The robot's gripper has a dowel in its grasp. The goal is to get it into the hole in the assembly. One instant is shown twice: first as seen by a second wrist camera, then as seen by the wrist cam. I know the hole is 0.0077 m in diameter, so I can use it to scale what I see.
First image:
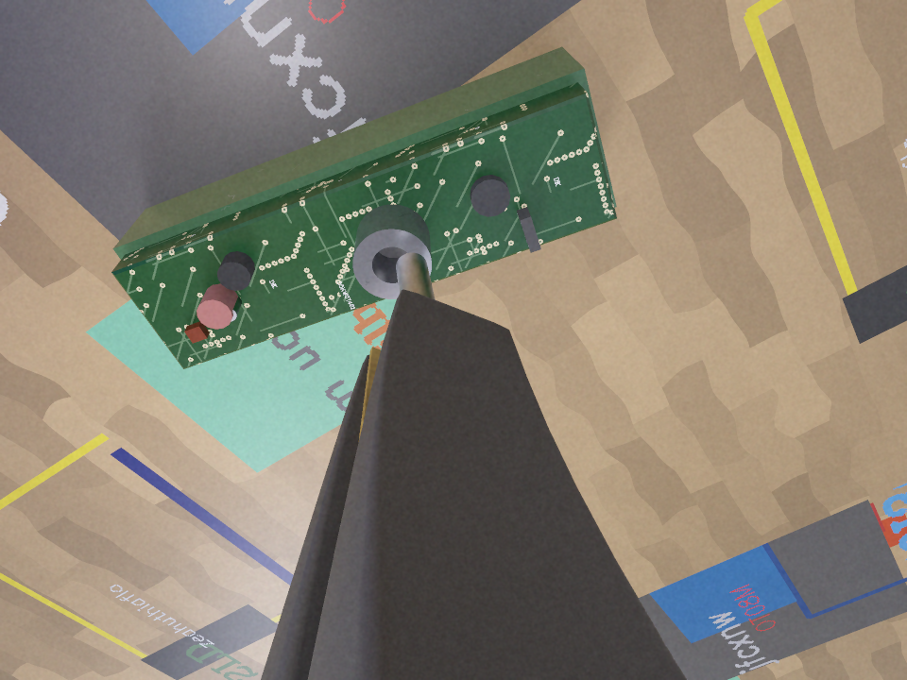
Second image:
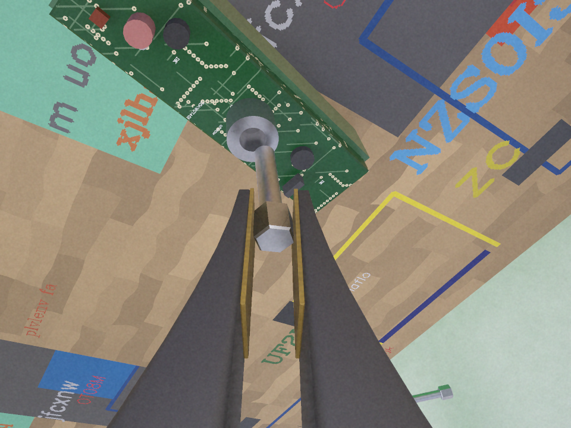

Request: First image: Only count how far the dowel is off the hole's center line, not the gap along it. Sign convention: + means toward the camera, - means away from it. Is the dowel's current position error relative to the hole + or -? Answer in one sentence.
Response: The error is +.

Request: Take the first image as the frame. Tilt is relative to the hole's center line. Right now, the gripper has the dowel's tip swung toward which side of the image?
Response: Left

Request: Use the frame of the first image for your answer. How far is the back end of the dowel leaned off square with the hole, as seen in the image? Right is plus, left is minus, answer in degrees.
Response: 5°

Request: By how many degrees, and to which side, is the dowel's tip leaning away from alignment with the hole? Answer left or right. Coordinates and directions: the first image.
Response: 5 degrees, left

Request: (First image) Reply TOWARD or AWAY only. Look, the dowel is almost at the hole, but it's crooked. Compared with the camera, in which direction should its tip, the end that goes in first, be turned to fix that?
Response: AWAY

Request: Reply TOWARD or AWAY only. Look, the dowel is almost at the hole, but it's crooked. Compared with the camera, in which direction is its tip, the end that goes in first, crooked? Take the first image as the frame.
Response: TOWARD

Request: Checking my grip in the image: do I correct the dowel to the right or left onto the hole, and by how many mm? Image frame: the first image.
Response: Left, 3.5 mm
